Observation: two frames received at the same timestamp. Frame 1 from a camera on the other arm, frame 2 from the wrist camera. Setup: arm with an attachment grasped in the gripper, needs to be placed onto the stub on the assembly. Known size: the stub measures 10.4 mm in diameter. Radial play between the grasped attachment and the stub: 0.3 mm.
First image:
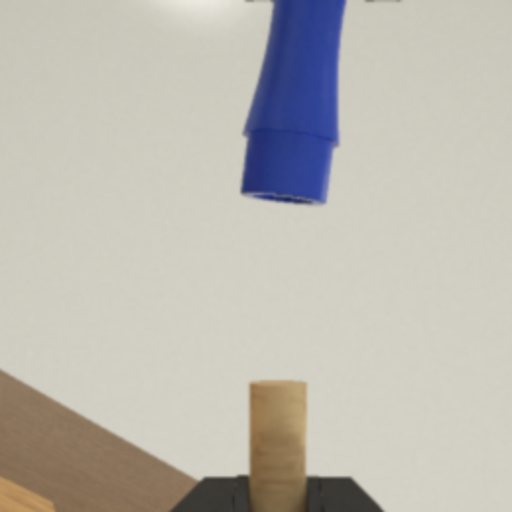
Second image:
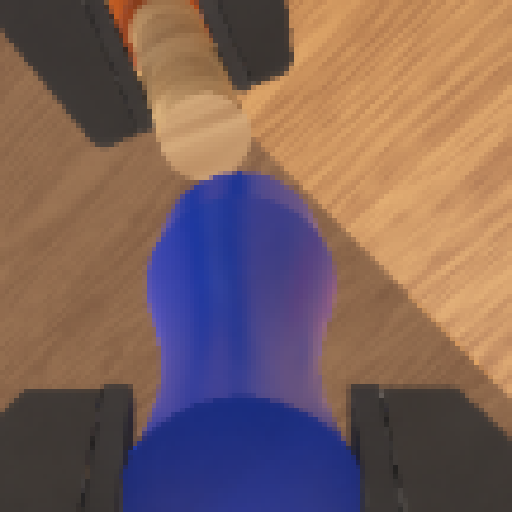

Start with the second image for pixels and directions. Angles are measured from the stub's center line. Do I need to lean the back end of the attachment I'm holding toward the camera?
No.
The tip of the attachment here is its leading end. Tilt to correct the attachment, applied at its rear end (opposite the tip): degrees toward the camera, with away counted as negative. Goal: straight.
-3°
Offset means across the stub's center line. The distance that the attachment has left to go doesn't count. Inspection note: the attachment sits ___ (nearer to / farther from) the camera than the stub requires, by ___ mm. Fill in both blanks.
Farther from, 1.6 mm
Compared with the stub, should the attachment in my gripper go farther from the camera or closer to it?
It should go closer to the camera.
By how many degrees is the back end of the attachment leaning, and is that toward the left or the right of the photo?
6°, toward the left.
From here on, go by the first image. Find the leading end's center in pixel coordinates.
(283, 199)
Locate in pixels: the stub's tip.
(277, 382)
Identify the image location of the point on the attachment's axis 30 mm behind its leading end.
(303, 42)
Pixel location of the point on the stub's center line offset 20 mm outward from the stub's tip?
(278, 270)
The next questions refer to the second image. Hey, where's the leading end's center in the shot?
(241, 247)
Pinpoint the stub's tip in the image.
(205, 137)
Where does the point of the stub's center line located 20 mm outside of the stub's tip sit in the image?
(225, 190)
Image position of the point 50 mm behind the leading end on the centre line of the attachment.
(241, 472)
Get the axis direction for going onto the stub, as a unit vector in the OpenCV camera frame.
[-0.16, -0.41, 0.90]
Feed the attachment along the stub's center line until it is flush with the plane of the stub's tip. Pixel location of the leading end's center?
(206, 151)
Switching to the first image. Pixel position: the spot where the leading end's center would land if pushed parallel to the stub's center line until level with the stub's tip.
(281, 381)
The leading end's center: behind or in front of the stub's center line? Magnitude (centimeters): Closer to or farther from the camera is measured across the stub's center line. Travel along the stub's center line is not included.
Behind, 0.16 cm
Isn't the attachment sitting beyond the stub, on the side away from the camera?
Yes
